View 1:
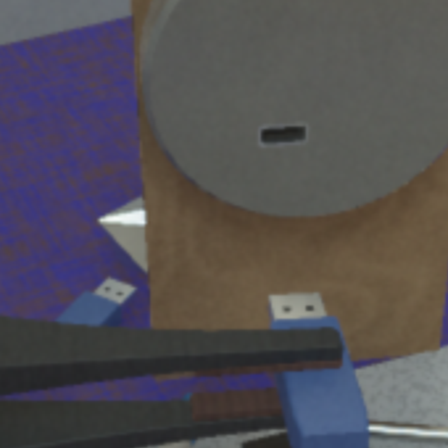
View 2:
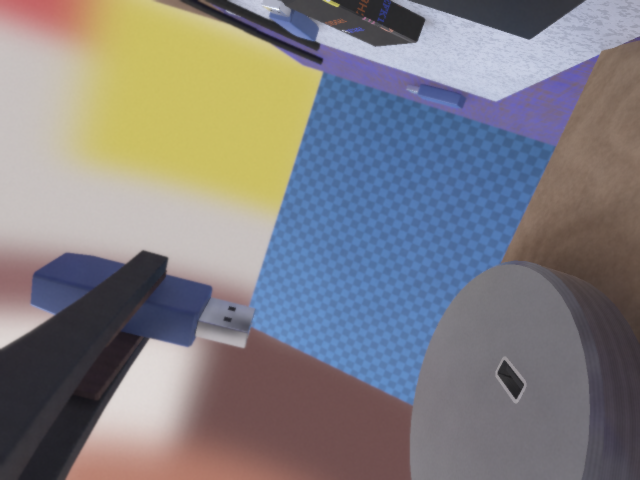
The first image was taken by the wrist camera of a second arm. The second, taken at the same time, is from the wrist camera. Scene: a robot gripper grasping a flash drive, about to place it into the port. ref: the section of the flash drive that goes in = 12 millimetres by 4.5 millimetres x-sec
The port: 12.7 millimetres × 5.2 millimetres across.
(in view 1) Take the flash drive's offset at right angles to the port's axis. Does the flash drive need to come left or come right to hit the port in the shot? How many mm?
Right, 9 mm

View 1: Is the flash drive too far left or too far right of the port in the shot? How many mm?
Left, 9 mm

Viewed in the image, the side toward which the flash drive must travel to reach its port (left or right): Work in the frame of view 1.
Right

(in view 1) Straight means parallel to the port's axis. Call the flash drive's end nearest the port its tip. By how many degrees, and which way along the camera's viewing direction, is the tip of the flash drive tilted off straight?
3° away from the camera

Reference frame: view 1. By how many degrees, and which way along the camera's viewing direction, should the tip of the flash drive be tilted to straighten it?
3° toward the camera

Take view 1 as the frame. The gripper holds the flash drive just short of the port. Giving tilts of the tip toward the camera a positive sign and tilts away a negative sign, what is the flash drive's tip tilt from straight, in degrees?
-3°

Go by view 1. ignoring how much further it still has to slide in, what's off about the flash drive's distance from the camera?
it's too close

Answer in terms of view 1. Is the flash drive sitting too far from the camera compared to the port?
No

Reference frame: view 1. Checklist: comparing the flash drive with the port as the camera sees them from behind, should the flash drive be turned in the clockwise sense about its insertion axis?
No

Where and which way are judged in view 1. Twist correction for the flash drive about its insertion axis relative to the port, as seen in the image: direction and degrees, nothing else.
counterclockwise 3°
